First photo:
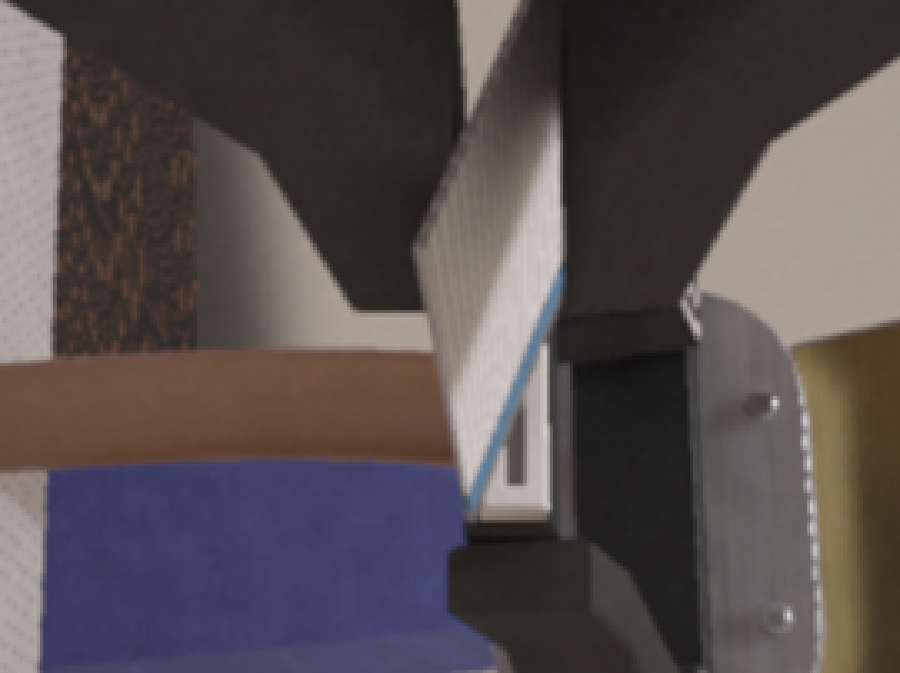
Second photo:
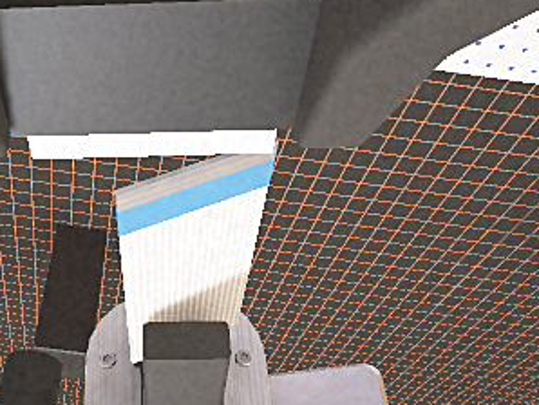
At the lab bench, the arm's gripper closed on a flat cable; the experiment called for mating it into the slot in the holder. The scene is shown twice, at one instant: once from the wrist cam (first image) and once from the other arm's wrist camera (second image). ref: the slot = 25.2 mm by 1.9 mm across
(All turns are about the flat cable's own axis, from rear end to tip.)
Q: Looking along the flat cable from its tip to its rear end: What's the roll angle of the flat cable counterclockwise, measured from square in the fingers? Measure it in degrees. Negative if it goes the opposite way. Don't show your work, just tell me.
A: 21.3
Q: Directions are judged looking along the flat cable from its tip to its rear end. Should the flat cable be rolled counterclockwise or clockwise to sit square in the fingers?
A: clockwise
